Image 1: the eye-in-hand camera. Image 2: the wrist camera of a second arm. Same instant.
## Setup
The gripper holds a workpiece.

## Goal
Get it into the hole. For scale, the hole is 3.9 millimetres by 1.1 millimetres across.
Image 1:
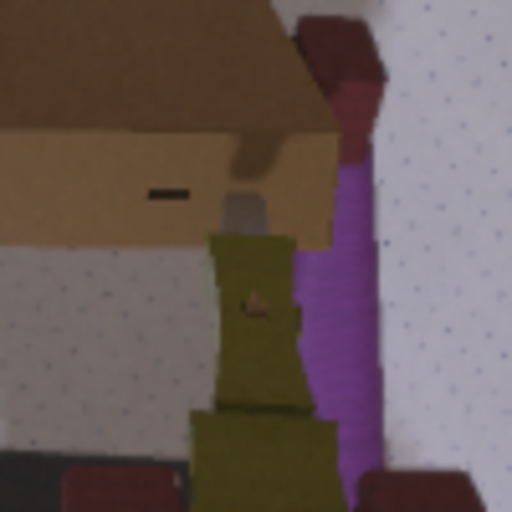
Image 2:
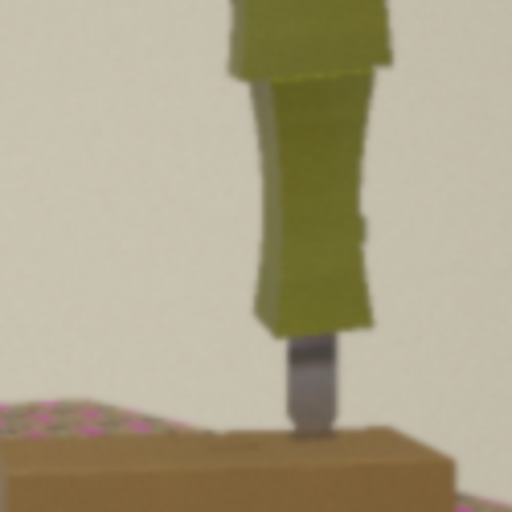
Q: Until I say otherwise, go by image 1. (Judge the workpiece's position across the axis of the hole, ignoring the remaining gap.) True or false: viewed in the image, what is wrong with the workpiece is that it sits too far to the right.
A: True
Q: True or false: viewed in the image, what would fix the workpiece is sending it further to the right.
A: False
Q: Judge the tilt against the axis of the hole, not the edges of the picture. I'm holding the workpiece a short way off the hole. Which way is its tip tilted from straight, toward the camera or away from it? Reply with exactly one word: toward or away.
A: toward
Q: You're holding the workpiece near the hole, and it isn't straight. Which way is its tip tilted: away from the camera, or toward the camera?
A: toward
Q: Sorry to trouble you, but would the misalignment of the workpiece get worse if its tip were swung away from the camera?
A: No
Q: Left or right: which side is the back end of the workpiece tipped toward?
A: Left
